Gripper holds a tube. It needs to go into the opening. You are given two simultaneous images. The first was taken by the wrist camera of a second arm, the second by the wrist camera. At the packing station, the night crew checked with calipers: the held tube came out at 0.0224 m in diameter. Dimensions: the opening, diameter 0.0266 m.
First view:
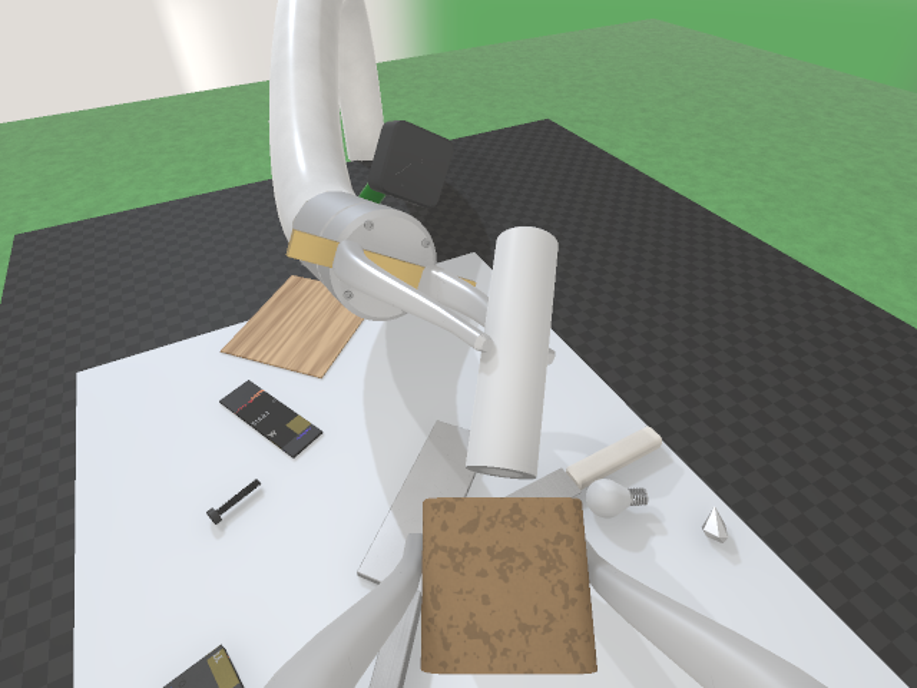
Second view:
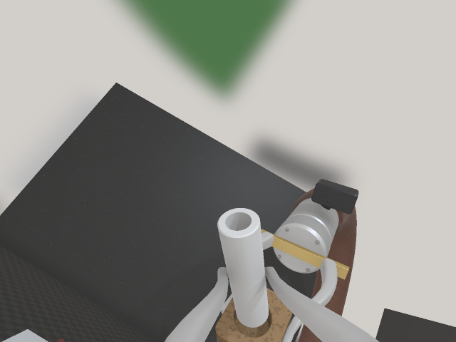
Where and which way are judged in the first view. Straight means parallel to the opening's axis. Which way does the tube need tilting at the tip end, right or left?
Right
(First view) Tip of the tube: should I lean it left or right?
Right.
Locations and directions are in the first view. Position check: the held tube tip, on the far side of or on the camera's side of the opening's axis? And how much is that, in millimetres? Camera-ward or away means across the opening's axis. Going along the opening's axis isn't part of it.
far side, 1.0 mm
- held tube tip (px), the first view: (500, 472)
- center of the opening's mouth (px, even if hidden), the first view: (501, 505)
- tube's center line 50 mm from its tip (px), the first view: (517, 326)
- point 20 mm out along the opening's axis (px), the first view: (499, 440)
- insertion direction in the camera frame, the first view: [0.00, 0.93, -0.36]
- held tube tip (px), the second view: (252, 310)
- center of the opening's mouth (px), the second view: (252, 316)
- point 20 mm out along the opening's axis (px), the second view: (253, 302)
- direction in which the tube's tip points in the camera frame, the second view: [0.15, 0.83, 0.53]
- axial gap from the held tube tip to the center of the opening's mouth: 10.1 mm
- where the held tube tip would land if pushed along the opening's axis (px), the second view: (251, 317)
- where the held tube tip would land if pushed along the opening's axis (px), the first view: (501, 506)
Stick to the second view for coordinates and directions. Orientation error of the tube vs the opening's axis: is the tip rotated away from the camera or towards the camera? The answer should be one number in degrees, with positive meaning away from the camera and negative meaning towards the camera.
-4.9
